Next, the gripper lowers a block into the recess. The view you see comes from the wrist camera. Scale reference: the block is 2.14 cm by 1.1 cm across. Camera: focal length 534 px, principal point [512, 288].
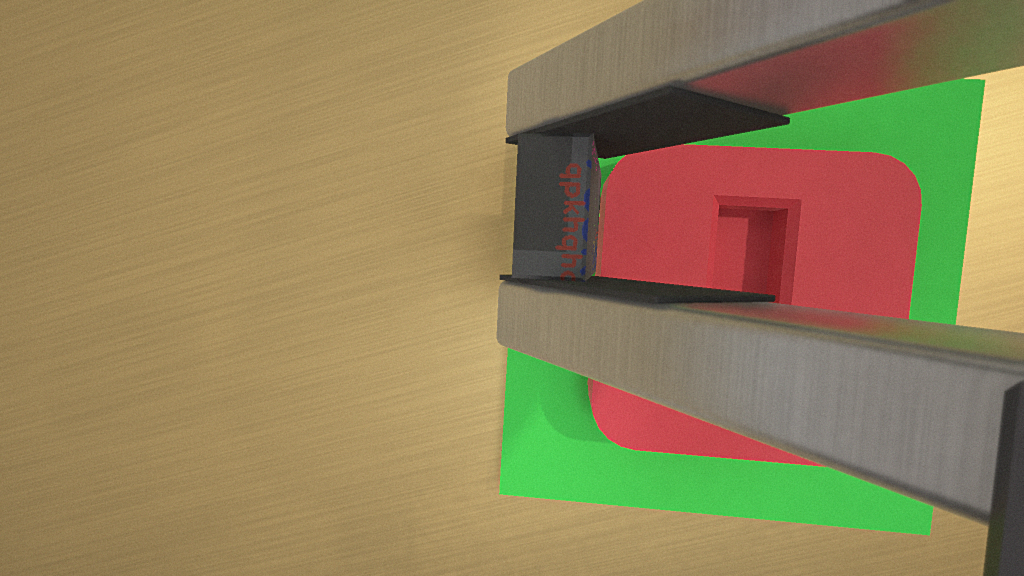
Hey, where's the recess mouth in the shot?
[751, 262]

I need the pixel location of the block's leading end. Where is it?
[574, 222]

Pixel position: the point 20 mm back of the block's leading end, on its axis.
[565, 216]

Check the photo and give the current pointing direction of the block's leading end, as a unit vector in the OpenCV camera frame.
[0.19, -0.07, 0.98]

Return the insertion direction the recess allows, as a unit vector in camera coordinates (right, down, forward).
[0.08, -0.07, 0.99]

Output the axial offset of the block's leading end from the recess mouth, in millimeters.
7.6

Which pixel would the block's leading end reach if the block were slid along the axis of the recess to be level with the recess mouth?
[573, 224]

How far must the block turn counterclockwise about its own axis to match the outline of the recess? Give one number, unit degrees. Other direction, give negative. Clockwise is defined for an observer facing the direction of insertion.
-1

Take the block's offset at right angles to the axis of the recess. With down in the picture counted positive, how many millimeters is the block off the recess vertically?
-9.0 mm

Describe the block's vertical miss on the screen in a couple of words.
Too far up

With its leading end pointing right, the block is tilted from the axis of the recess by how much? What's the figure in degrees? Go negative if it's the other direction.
6

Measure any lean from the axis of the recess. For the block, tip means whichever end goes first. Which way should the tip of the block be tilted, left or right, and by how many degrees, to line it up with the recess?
Left, 6 degrees

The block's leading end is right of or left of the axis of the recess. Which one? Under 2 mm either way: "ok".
Left

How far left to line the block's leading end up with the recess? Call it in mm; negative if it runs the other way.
-41.4

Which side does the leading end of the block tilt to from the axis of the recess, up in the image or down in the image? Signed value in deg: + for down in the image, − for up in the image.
0

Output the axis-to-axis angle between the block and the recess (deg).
6
